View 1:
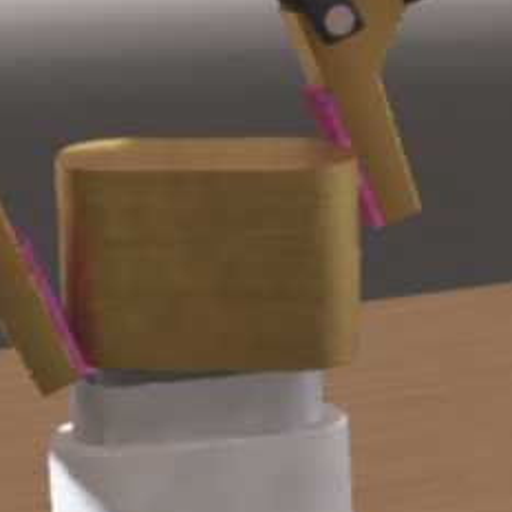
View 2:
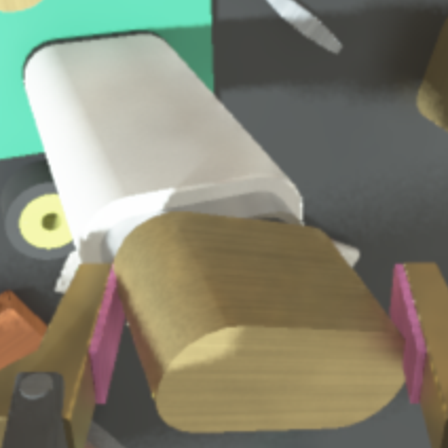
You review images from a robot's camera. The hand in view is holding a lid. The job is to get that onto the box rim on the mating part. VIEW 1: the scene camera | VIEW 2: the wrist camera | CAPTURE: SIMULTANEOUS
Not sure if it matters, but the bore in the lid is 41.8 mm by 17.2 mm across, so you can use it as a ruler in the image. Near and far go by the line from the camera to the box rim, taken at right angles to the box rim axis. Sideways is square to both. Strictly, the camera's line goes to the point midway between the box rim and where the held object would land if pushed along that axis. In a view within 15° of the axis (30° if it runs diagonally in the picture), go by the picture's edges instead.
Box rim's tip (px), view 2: (211, 258)
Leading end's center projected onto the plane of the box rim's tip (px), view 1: (212, 367)
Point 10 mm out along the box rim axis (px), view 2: (227, 286)

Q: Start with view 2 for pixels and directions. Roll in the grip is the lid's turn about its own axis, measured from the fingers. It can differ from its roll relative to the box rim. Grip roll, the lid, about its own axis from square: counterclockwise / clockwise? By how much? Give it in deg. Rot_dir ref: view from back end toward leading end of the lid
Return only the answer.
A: Clockwise, 22°
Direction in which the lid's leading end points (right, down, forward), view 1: [0.04, 0.97, 0.25]
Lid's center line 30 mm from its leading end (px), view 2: (289, 374)

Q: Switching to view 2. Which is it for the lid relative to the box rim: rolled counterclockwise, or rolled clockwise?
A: Clockwise

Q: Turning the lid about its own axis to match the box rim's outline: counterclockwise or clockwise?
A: Counterclockwise
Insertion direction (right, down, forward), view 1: [0.06, 0.98, 0.17]
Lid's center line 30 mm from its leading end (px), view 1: (206, 164)
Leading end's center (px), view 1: (211, 350)
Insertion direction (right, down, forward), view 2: [-0.36, -0.44, 0.82]
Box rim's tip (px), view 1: (194, 369)
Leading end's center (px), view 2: (229, 264)
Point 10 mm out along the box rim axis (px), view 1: (191, 306)

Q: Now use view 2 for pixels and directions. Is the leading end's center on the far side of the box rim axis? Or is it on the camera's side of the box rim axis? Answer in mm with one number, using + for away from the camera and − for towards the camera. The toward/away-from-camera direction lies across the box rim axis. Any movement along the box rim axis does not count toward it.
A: +1.5

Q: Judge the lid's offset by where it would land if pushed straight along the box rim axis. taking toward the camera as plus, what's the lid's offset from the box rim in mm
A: -1.5 mm
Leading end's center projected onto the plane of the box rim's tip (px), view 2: (224, 257)

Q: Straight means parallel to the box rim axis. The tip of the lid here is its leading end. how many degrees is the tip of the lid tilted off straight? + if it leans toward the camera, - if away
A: +5°
